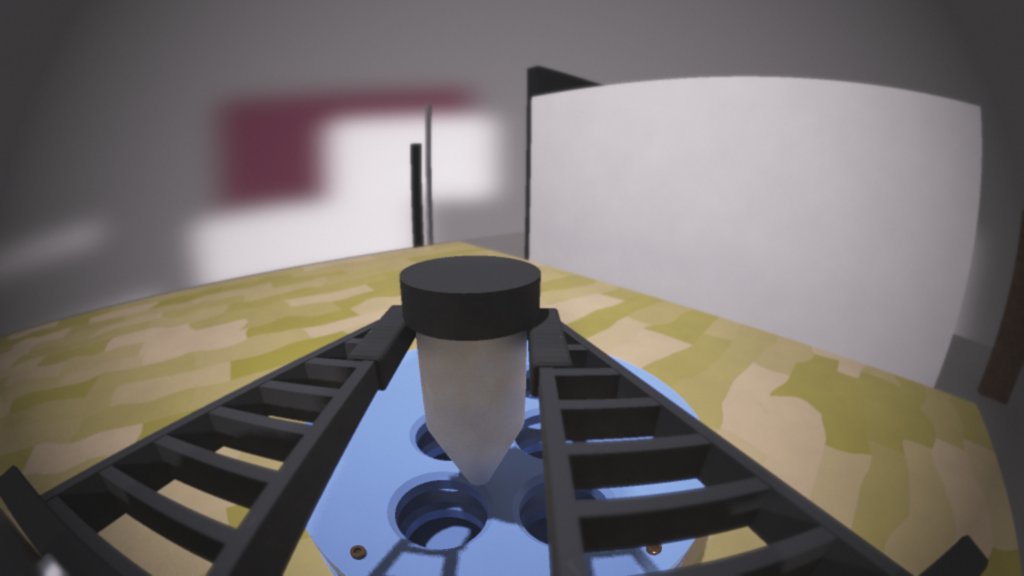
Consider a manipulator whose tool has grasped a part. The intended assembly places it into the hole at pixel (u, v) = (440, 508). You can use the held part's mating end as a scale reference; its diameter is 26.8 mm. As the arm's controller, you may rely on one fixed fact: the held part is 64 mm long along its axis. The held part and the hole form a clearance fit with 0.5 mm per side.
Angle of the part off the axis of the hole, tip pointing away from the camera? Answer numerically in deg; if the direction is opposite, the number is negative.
0
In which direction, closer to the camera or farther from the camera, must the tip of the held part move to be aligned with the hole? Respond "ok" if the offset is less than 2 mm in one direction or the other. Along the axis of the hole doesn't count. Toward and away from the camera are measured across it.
Closer
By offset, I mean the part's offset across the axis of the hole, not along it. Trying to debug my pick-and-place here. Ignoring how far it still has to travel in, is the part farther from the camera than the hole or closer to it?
Farther
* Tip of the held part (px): [478, 477]
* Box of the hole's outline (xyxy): [393, 475, 487, 545]
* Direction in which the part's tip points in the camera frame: [-0.01, 0.95, 0.30]
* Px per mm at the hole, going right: 3.4
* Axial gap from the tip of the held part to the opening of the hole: 4 mm
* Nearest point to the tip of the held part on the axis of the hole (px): [438, 499]
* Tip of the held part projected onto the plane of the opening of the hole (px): [479, 486]
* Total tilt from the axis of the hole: 0°
